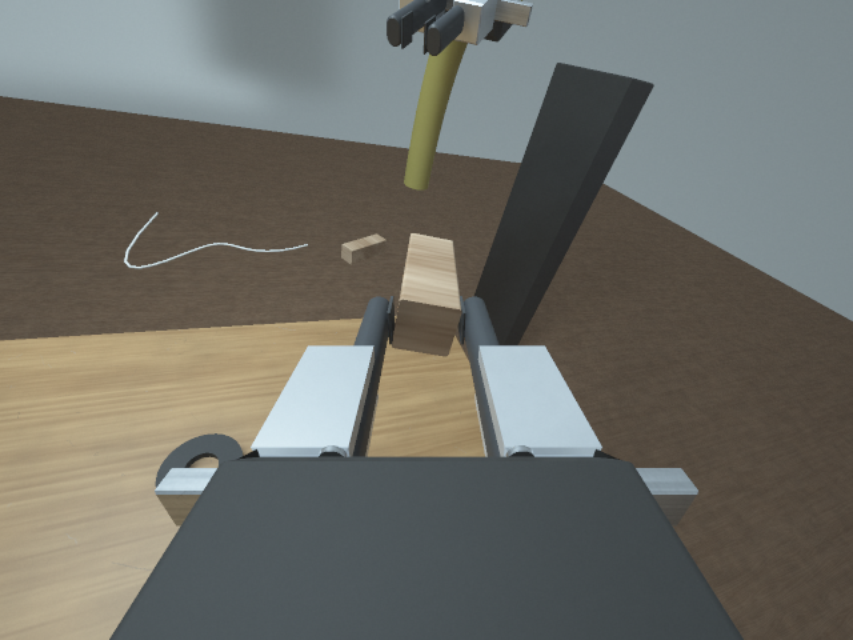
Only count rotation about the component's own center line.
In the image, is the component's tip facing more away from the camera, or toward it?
Away
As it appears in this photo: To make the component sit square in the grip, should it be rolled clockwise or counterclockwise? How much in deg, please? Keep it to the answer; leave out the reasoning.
Counterclockwise, 11°
